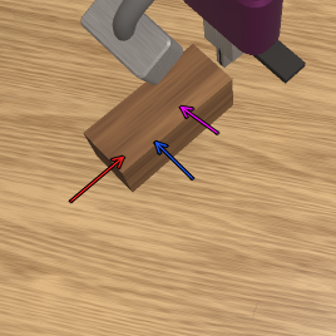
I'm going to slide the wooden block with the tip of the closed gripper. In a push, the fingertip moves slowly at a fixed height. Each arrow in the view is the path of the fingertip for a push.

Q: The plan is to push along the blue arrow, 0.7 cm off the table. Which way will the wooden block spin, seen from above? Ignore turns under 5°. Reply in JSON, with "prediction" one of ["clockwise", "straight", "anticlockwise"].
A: {"prediction": "clockwise"}
